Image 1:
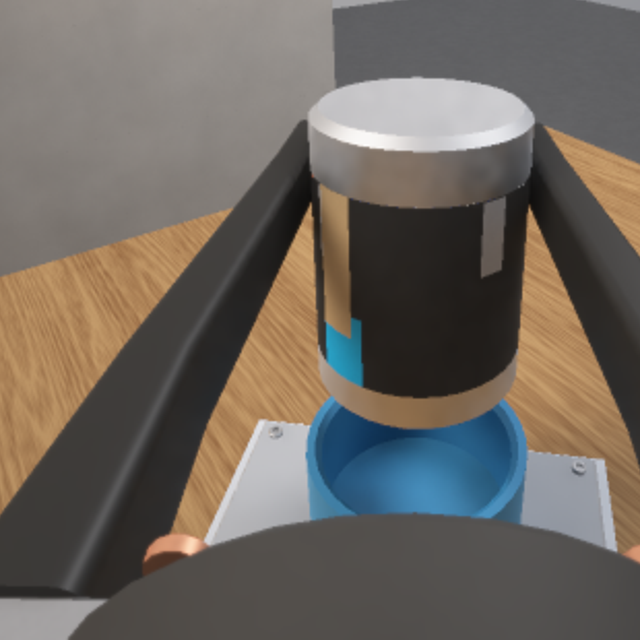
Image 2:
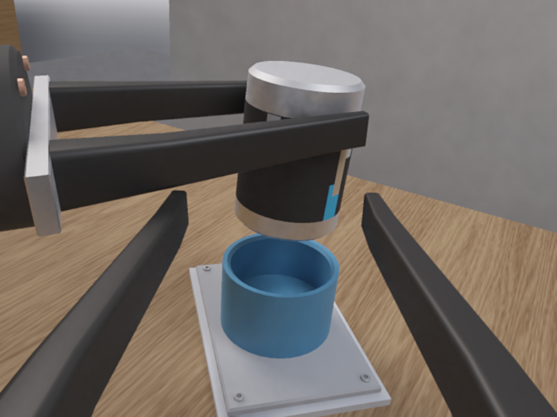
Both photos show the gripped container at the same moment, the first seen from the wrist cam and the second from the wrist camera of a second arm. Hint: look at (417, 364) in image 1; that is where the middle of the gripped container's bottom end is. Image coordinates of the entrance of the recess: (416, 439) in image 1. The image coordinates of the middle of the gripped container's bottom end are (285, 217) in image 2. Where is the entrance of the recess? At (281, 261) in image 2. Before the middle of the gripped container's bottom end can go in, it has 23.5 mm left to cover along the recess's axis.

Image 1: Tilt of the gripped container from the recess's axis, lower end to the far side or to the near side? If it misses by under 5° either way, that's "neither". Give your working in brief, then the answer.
Lower end at (417, 364)
50 mm back along its center line: (420, 169)
If it were straight, that would be at (420, 174)
The difference has a component of 5.7 px to the far side
At about 2.02 px/mm, that's 5.7 / 2.02 = 2.8 mm
Its upper end leans asin(2.8 / 50) = 3° that way, so its lower end points to the near side
Answer: neither

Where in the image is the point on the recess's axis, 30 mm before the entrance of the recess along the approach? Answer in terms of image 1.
(417, 342)

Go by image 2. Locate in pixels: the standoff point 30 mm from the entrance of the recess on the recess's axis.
(286, 204)

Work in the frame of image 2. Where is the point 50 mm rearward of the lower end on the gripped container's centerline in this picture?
(302, 108)

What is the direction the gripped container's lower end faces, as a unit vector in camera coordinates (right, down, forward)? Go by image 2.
[-0.12, 0.89, 0.43]

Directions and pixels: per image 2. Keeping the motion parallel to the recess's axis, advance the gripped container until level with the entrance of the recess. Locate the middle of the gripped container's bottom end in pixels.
(280, 261)

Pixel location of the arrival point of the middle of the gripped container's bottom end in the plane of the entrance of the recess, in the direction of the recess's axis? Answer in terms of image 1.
(416, 439)
